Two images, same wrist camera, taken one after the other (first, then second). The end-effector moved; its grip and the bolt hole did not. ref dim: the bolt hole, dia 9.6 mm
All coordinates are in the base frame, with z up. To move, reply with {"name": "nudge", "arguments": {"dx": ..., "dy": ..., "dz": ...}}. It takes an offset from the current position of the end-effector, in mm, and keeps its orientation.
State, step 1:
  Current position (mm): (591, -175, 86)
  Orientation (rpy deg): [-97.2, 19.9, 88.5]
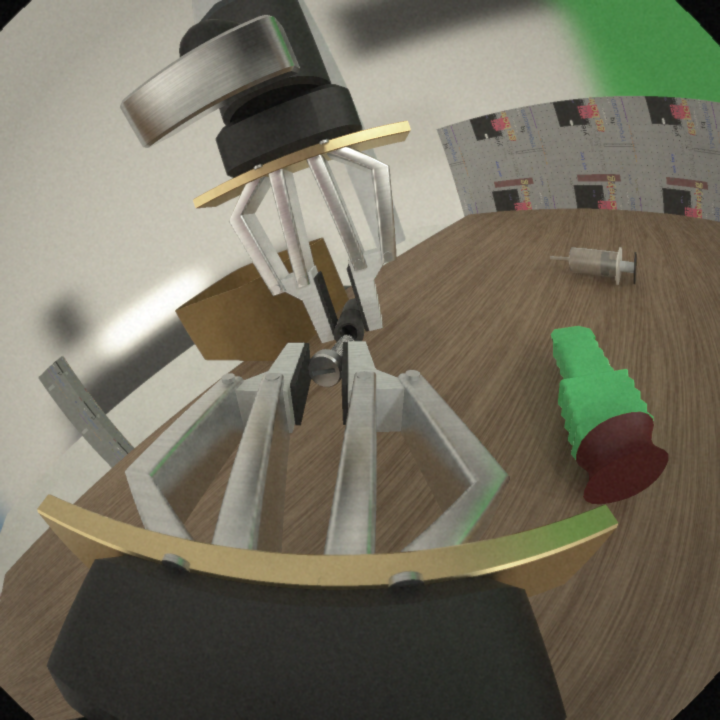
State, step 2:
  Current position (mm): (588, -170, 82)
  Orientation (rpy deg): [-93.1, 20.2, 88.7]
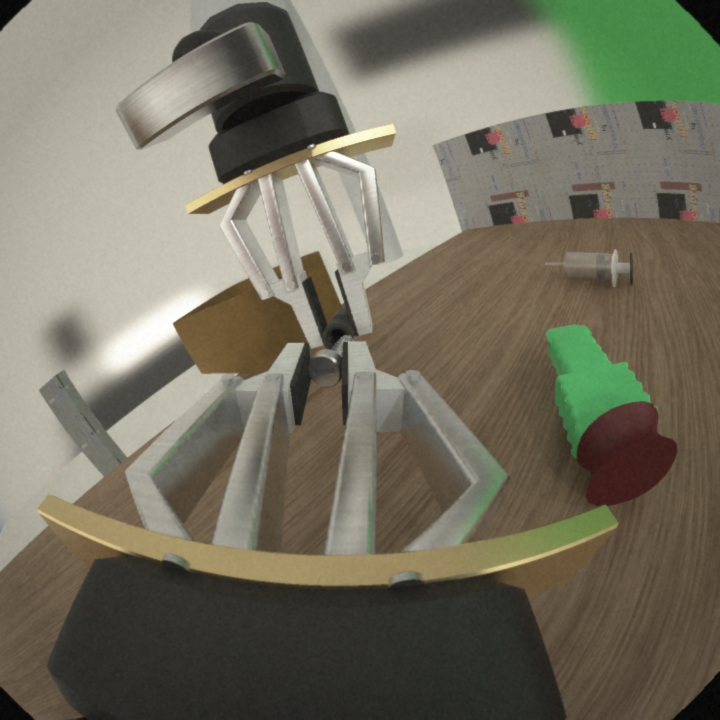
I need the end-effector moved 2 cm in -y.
{"name": "nudge", "arguments": {"dx": 0, "dy": -20, "dz": 0}}
